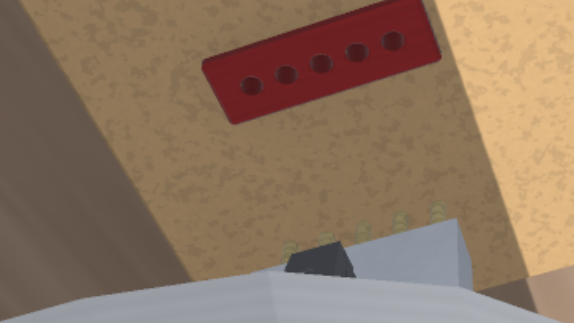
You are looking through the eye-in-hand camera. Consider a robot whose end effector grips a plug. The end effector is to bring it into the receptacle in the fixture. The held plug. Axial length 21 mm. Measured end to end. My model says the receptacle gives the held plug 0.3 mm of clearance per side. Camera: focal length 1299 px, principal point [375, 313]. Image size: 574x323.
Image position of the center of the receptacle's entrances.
[321, 65]
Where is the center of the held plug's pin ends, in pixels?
[363, 227]
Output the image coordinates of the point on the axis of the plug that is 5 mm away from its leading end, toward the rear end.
[361, 256]
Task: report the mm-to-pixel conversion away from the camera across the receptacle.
9.1
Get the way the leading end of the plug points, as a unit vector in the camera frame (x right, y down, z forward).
[0.04, -0.57, 0.82]
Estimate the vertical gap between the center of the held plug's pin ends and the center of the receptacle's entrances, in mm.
13.2 mm
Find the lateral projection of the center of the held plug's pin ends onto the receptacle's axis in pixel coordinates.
[322, 152]
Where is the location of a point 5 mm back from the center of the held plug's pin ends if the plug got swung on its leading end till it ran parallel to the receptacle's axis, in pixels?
[365, 264]
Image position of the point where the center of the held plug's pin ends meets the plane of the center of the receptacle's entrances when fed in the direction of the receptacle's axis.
[360, 139]
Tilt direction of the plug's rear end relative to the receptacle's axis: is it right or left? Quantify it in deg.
Left, 4°
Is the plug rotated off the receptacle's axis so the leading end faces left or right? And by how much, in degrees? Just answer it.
Right, 4°
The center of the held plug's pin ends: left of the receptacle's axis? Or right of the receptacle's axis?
Right
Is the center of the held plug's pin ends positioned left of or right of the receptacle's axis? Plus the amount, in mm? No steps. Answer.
Right, 3.5 mm
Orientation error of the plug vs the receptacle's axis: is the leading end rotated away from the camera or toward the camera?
Away
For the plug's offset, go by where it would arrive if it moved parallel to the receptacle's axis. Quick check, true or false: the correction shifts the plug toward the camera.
True
